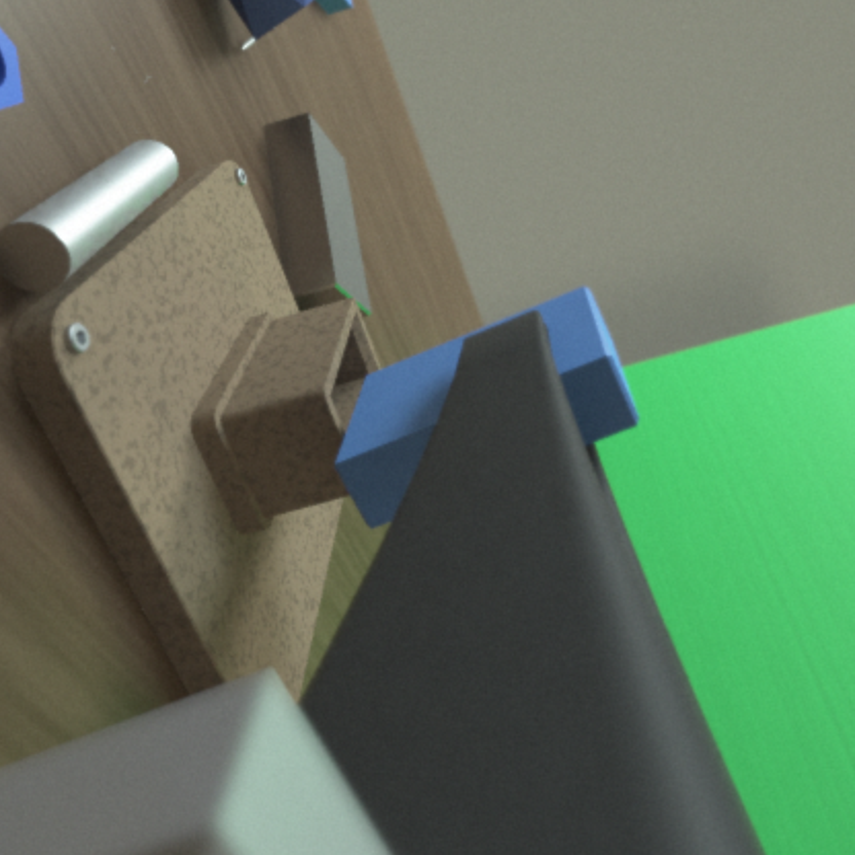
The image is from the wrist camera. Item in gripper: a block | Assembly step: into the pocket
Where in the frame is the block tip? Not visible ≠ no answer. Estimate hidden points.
(365, 446)

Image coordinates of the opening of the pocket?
(358, 385)

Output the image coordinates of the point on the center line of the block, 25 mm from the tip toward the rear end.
(483, 398)

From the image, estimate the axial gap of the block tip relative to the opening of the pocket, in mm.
3.0

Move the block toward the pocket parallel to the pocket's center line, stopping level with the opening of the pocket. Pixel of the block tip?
(350, 450)

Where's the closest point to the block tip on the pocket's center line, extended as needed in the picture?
(372, 381)

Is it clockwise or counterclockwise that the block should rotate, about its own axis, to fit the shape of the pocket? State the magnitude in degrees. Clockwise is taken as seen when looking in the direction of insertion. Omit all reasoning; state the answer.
4° counterclockwise

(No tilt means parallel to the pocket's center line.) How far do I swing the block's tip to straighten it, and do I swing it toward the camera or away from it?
4°, toward the camera

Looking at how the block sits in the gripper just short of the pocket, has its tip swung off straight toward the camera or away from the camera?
Its tip has swung 4° away from the camera.

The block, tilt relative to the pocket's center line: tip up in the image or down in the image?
Down

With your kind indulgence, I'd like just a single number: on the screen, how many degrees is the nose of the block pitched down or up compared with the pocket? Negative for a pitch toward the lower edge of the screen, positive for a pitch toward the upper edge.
-7°

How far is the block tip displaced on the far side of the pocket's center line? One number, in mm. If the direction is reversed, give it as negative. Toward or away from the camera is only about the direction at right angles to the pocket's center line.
-16.2

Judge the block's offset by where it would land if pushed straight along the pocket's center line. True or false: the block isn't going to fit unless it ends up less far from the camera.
False

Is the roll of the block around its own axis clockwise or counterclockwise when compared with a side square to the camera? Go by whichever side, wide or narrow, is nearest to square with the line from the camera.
Counterclockwise
